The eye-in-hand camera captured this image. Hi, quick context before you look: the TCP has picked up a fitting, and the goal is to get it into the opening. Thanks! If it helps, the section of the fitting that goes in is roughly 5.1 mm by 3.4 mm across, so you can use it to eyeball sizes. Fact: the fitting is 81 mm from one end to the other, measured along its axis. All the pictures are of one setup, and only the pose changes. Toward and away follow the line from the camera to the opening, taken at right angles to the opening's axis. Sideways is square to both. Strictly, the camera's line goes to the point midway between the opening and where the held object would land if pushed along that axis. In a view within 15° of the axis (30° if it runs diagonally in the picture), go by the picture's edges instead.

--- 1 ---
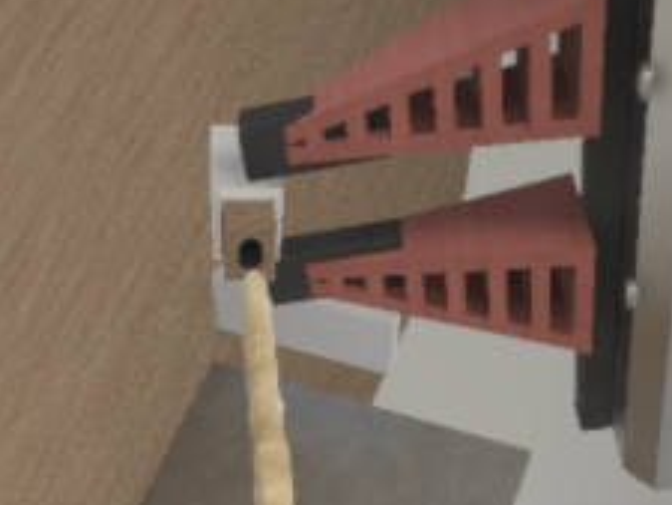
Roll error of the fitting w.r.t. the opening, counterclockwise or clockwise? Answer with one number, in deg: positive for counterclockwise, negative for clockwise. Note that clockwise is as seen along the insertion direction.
0
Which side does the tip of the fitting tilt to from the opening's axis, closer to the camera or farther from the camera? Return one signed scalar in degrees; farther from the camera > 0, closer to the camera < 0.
0
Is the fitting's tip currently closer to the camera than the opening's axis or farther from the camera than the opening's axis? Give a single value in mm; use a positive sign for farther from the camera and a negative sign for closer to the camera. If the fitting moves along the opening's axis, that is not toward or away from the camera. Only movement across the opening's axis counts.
0
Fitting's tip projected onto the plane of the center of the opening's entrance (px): (250, 254)

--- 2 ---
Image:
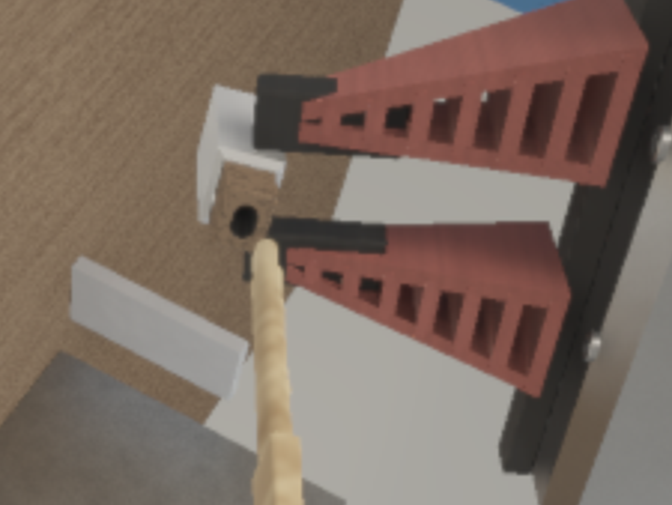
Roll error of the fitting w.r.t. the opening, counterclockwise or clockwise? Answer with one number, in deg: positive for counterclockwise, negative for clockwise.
1
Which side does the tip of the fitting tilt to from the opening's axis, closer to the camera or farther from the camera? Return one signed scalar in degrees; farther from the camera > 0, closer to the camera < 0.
-4
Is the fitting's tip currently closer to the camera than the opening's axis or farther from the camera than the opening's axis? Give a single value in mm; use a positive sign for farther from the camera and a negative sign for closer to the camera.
1
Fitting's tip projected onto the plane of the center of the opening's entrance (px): (261, 227)

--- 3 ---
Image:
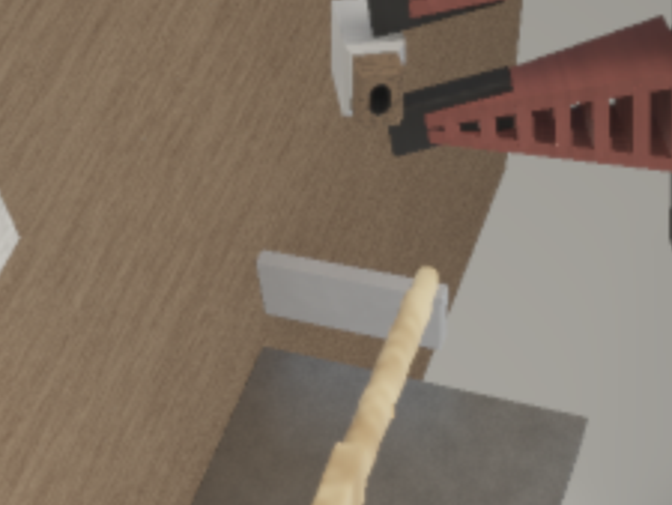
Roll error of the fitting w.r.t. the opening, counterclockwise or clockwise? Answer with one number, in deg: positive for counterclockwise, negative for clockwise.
1
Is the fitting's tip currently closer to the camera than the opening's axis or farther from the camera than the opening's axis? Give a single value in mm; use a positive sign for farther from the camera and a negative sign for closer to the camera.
4
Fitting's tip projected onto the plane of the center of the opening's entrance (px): (379, 121)

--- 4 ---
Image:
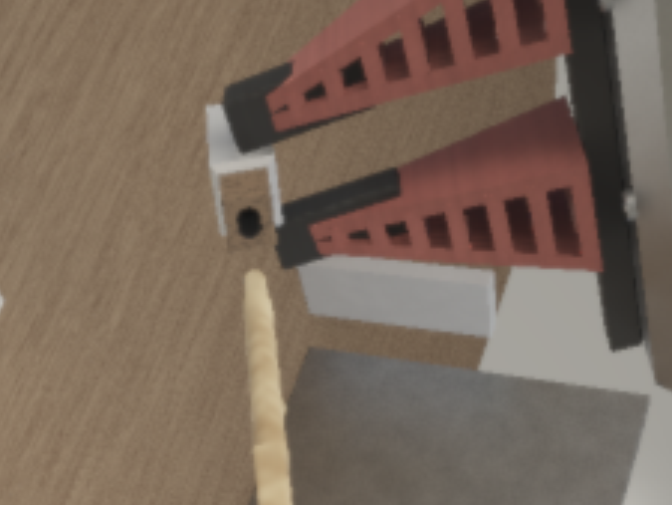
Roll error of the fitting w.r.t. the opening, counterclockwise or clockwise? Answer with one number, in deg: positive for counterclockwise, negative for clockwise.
0
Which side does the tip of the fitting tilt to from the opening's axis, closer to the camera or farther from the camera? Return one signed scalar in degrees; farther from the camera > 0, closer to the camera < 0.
0
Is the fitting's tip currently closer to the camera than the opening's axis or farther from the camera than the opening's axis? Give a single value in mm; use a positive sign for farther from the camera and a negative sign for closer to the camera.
0
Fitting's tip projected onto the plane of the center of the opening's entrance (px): (249, 222)

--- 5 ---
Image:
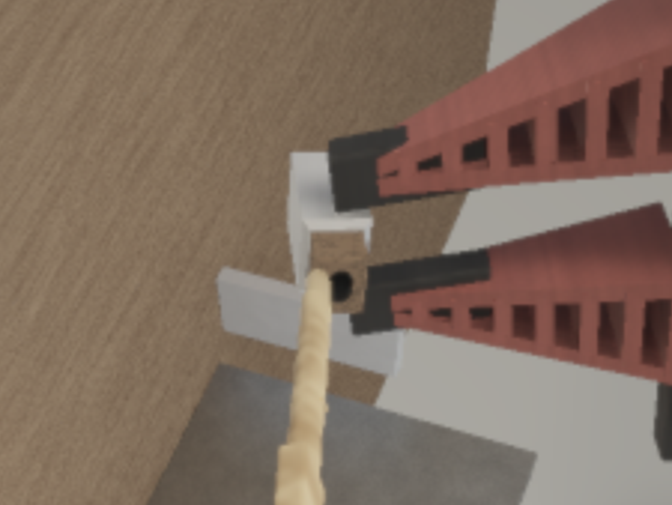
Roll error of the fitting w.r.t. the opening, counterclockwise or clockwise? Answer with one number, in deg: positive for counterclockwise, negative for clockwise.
18
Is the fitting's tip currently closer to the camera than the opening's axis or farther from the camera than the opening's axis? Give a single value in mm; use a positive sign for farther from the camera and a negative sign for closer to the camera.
-3
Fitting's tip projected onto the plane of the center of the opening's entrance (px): (317, 273)

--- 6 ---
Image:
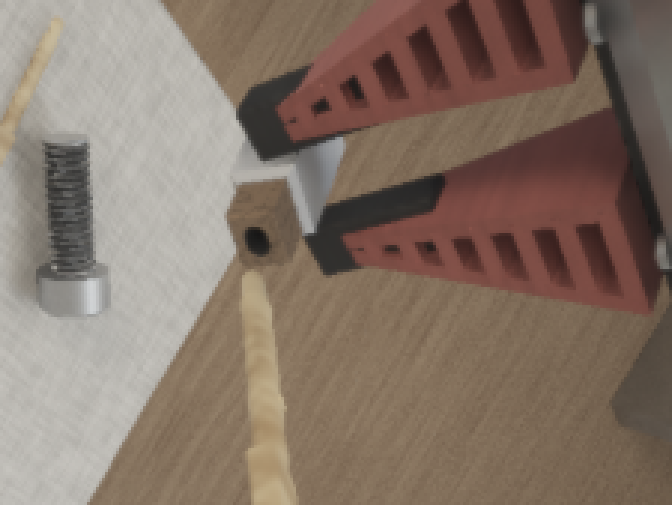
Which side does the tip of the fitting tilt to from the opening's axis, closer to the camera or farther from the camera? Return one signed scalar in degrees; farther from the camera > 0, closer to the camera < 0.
15
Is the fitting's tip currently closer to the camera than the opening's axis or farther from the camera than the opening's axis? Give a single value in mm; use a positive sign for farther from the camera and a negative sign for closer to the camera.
1
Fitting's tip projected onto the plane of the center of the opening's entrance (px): (267, 249)

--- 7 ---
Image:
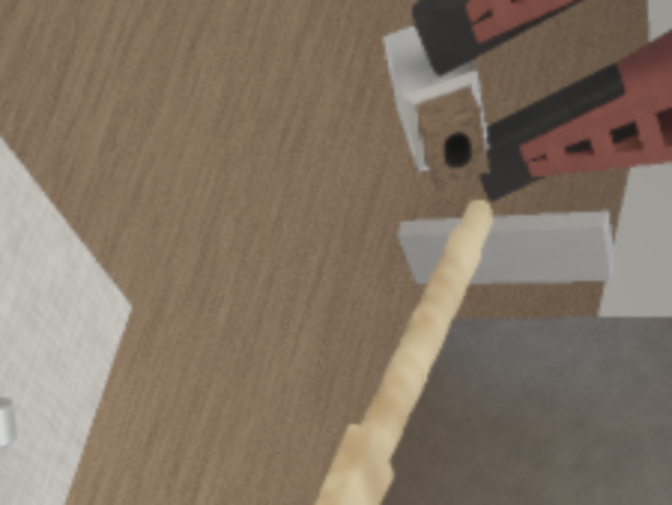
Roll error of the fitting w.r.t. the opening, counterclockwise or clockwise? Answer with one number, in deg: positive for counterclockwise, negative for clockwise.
1
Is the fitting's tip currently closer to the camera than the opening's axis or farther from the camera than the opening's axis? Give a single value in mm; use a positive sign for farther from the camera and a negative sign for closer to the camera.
1
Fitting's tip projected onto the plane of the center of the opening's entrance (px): (459, 159)

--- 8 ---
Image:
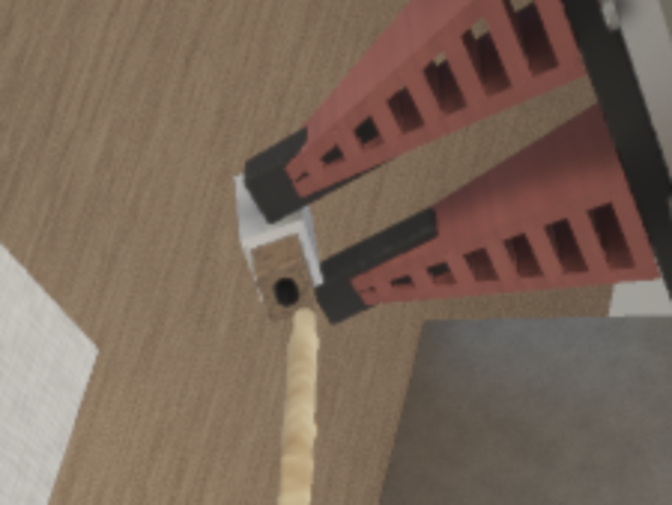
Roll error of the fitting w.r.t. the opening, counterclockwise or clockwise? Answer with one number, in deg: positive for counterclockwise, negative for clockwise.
-20
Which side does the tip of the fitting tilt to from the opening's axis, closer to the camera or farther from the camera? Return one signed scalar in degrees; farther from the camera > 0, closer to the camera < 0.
6
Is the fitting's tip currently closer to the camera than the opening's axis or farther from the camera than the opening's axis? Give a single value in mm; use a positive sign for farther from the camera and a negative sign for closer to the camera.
-1
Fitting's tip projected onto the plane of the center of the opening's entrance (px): (298, 283)
